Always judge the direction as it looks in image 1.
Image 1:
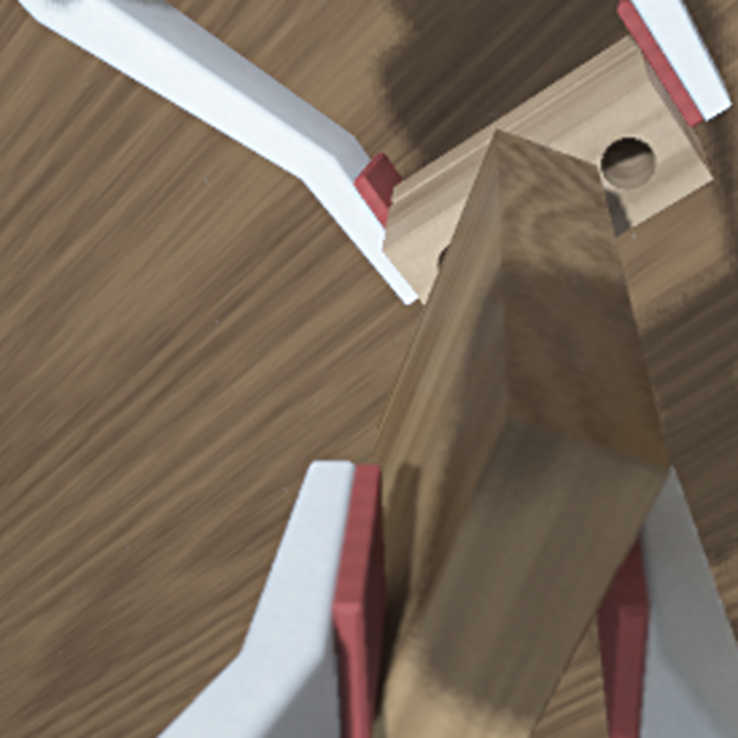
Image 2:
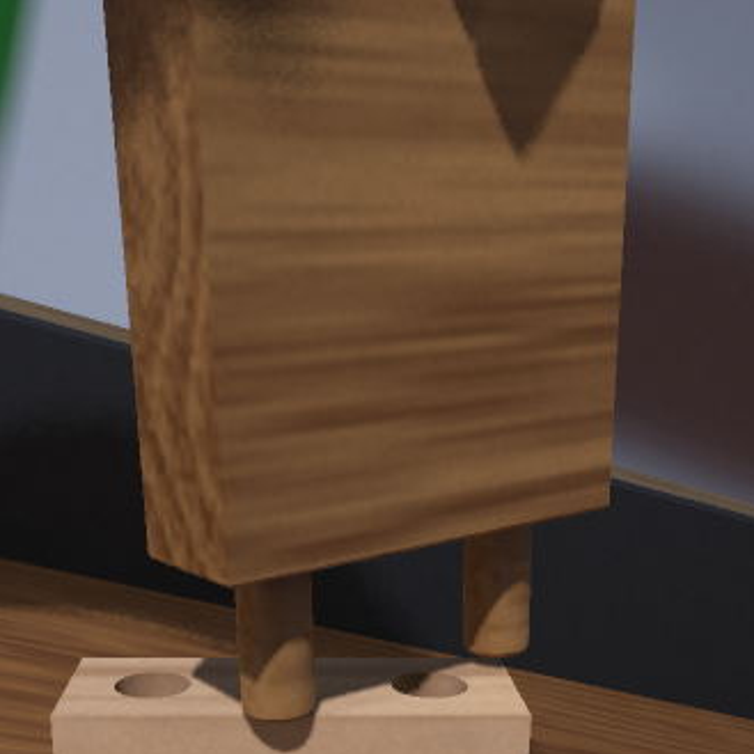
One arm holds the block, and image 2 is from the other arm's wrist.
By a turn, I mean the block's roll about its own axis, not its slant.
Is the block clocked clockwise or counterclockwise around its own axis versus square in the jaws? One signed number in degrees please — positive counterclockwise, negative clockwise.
-21

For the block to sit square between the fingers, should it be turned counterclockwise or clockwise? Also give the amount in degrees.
counterclockwise, 21°
